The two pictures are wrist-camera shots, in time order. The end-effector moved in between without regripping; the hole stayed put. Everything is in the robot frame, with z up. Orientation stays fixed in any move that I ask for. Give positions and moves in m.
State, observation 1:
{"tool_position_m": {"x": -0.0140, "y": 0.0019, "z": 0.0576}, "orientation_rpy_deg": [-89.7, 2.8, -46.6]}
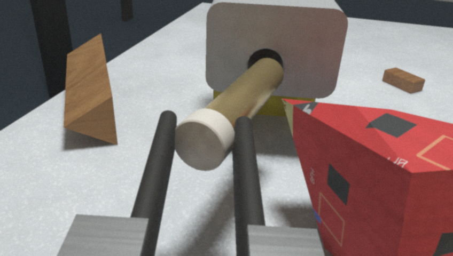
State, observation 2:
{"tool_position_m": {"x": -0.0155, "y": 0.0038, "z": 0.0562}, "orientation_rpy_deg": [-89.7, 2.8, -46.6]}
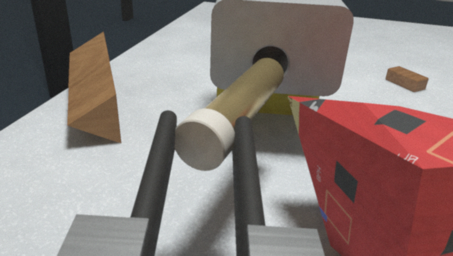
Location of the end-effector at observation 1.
{"x": -0.0140, "y": 0.0019, "z": 0.0576}
